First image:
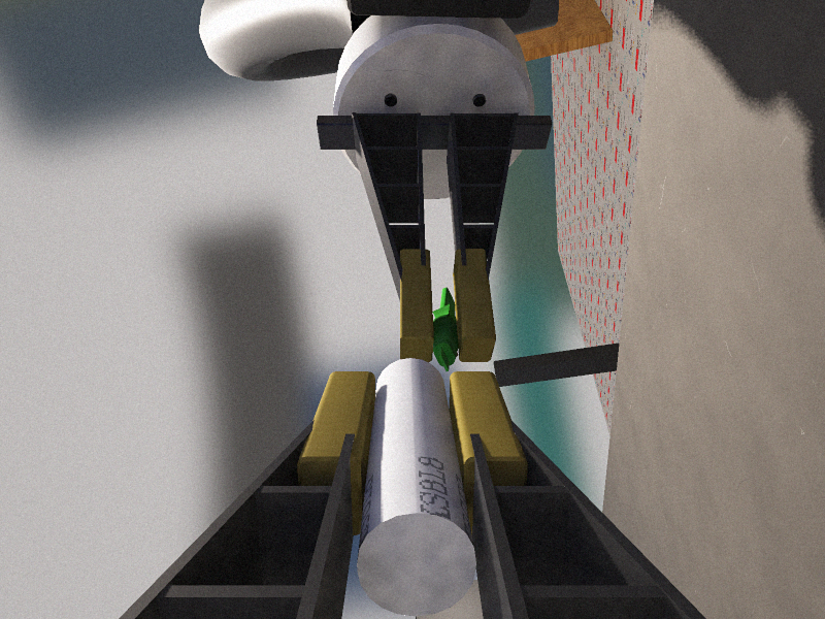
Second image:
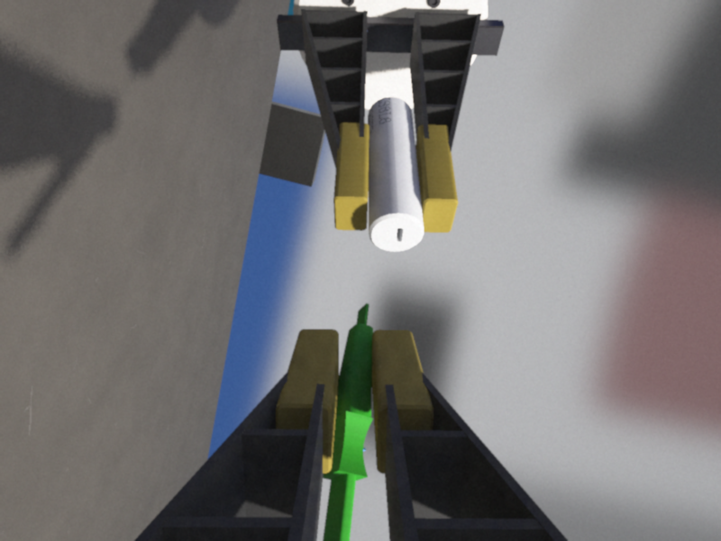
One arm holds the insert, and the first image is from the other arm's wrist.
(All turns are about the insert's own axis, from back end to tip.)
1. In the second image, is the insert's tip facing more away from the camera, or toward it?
away
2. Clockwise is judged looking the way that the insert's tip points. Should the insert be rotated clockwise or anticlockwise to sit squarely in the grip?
anticlockwise
